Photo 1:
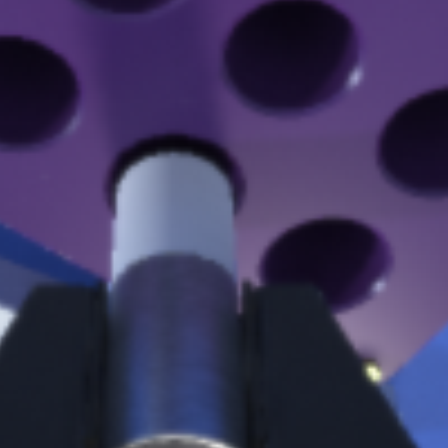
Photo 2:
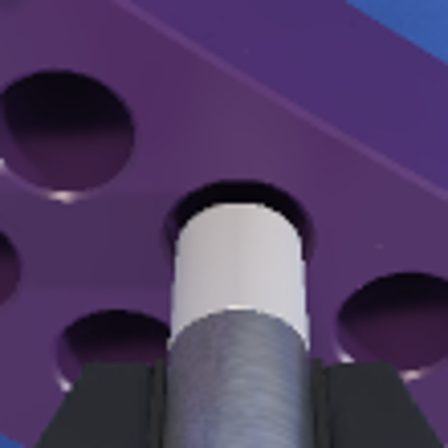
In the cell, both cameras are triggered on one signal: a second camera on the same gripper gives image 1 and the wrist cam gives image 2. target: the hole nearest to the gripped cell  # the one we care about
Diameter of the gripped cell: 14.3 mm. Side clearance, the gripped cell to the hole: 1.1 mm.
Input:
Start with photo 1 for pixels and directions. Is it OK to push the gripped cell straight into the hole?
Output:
Yes. It's lined up and straight, so slide it straight in.
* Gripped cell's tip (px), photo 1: x=174, y=196
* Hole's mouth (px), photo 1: x=175, y=189
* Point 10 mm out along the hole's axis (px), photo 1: x=175, y=234
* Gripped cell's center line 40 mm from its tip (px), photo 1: x=174, y=413
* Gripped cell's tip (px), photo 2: x=239, y=250
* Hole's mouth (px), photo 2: x=238, y=240
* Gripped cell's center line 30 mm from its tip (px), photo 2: x=239, y=417
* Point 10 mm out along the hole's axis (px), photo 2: x=238, y=289
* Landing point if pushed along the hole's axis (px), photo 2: x=239, y=241
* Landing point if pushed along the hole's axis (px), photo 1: x=174, y=188

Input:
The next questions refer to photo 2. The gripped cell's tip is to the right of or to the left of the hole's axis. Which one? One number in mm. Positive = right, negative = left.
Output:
0.1
